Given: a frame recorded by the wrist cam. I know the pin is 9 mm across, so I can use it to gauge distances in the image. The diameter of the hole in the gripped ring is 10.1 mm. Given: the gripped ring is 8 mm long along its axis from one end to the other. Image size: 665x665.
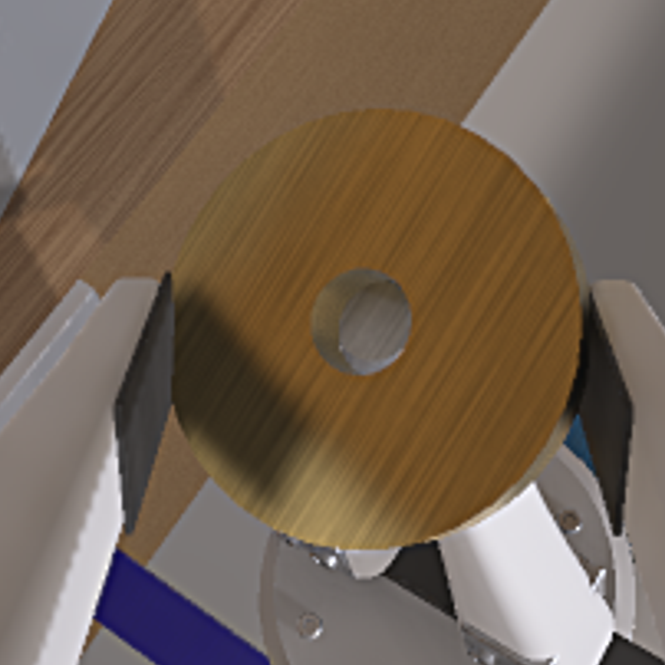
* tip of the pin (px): (374, 318)
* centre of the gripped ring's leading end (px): (385, 330)
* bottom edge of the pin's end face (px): (374, 360)
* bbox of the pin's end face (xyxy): [332, 277, 415, 360]
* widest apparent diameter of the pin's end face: 83 px
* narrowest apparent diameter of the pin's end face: 82 px
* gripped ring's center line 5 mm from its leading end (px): (369, 324)
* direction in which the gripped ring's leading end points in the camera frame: [0.31, 0.20, 0.93]
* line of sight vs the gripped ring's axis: 19°

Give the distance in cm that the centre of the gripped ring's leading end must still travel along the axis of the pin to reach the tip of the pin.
Hard to tell when looking along the axis: about 0 to 1.2 cm. A look from the side would help.
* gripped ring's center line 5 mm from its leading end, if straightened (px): (386, 324)
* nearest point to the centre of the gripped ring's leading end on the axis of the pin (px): (374, 308)

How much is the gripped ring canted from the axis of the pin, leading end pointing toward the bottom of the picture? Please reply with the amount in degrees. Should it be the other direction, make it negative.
0

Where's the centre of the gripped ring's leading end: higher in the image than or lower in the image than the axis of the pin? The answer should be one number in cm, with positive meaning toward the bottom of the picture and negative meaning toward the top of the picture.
0.2

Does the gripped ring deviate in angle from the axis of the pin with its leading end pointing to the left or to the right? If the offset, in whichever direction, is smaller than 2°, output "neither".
right
